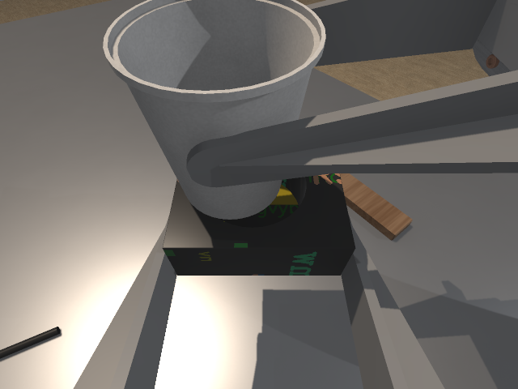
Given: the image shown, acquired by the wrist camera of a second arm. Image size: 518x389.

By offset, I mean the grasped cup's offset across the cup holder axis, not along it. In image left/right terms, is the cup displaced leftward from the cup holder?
Yes
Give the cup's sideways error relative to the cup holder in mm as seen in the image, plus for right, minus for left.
-8 mm
